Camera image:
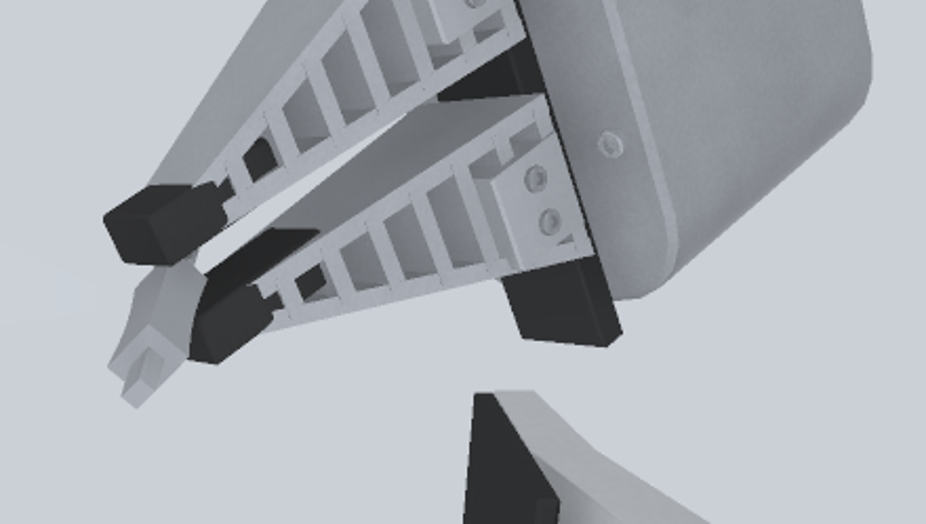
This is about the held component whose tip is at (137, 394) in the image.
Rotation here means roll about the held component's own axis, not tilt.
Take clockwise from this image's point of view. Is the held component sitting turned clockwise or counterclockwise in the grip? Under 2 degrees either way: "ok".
counterclockwise
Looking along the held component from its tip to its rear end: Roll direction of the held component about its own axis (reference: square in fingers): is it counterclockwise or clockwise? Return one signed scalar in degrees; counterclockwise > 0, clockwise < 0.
25.3
